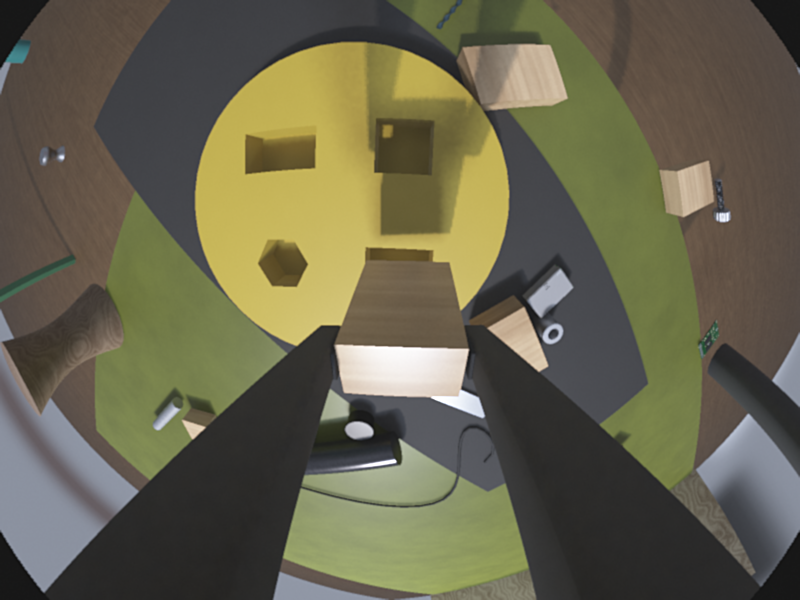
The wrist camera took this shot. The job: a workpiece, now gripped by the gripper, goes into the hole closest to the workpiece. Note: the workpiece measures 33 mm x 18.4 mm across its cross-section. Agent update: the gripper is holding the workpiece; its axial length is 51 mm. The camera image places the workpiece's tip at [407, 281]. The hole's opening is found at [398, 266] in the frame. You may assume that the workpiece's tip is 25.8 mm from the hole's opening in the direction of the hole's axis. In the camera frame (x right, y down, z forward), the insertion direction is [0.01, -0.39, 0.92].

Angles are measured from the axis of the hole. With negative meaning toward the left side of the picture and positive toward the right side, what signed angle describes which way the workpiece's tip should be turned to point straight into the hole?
-2°
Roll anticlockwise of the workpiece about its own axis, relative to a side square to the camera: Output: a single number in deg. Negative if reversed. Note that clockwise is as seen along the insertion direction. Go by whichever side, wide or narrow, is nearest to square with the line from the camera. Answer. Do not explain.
+3
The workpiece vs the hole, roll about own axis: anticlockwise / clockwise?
Anticlockwise
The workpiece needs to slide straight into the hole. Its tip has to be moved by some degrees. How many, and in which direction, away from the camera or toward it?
9 degrees, away from the camera.
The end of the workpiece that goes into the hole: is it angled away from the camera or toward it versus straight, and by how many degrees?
Toward the camera, 9°
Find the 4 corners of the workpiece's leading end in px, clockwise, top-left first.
[366, 260], [449, 262], [446, 301], [368, 300]
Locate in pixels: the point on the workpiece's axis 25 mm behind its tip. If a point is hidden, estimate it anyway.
[405, 317]
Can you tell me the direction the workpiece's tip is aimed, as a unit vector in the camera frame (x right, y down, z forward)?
[0.06, -0.52, 0.85]
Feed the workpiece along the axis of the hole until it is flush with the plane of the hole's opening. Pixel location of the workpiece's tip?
[406, 264]
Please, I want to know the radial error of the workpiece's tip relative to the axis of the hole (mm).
4.2
